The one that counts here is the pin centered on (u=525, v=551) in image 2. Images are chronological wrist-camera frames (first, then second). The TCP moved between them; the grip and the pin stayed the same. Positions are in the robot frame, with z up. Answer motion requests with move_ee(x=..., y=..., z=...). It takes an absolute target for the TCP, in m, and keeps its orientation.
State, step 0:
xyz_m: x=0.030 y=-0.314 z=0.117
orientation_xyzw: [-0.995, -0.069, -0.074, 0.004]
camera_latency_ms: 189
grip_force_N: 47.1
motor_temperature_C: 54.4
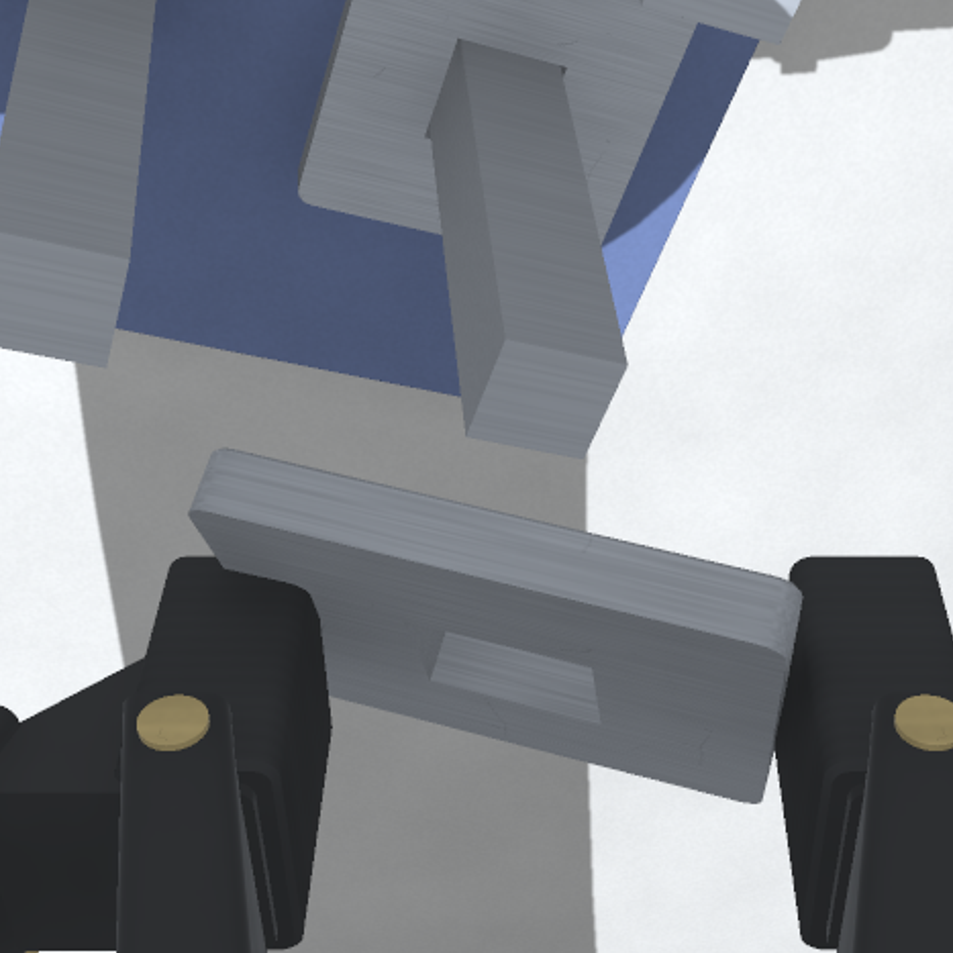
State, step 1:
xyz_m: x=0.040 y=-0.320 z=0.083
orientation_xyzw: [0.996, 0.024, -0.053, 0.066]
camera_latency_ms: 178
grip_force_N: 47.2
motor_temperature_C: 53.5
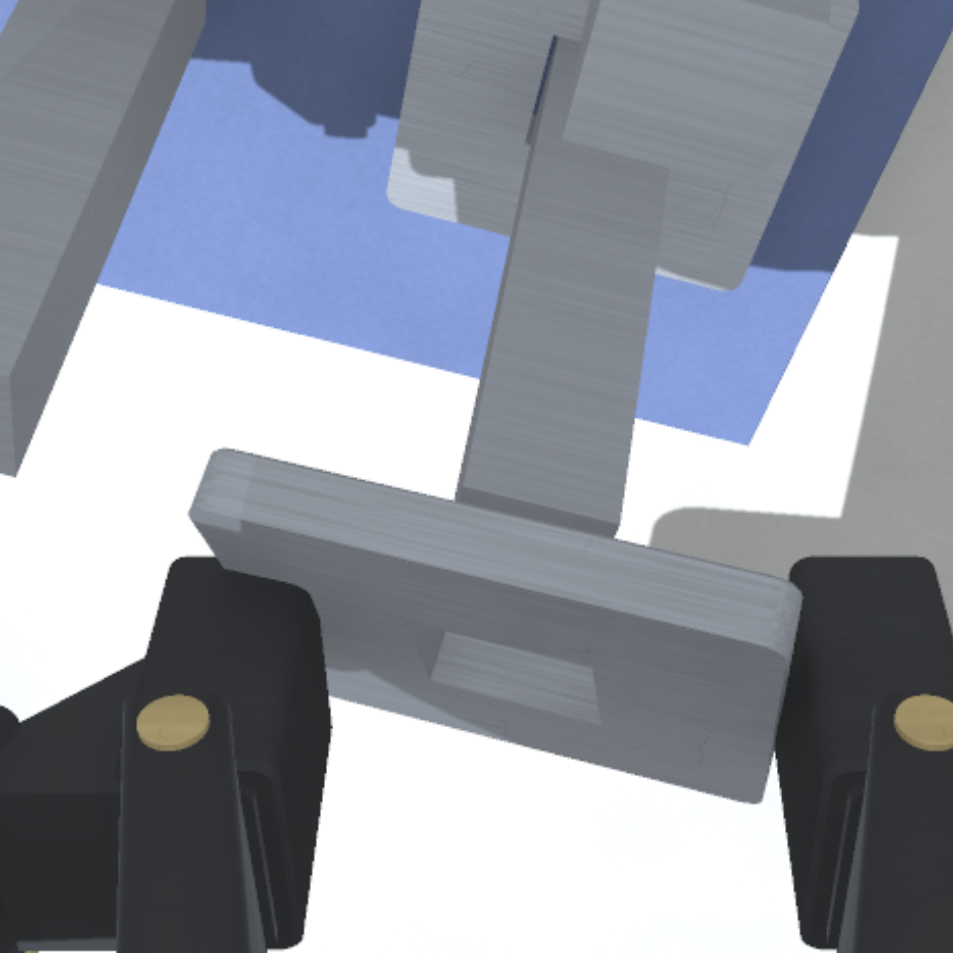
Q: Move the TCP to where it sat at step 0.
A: move_ee(x=0.030, y=-0.314, z=0.117)

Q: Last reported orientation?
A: [0.996, 0.024, -0.053, 0.066]

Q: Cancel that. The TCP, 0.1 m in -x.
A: move_ee(x=-0.060, y=-0.320, z=0.083)
